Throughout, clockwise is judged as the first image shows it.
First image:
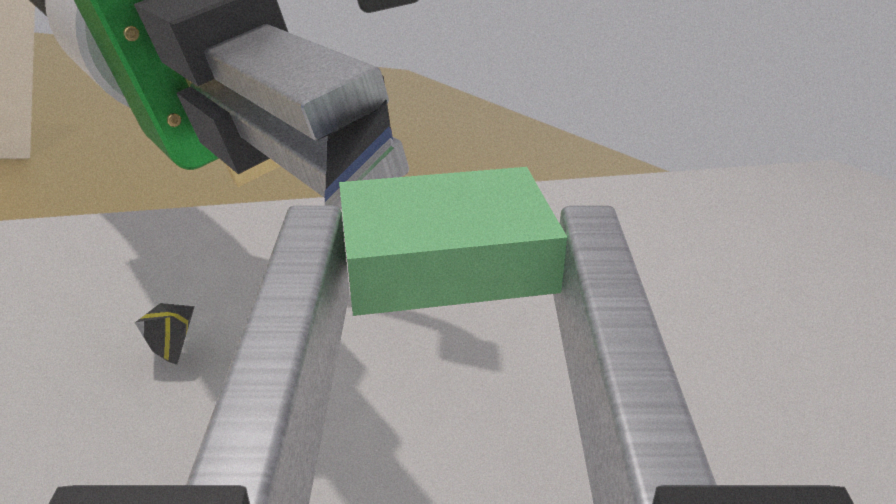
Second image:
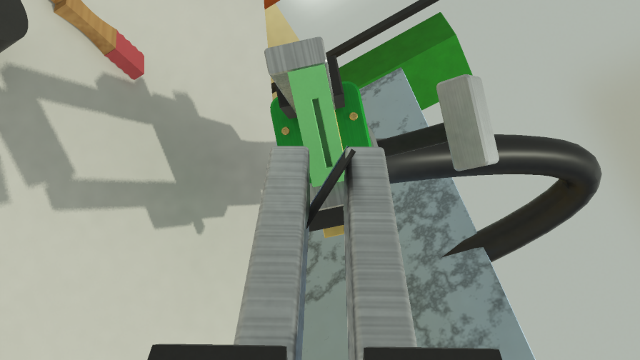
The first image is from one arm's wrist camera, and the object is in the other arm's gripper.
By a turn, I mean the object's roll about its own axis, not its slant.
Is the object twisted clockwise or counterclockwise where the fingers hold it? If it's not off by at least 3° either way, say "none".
Counterclockwise
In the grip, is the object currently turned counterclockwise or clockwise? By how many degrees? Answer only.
Counterclockwise, 32°
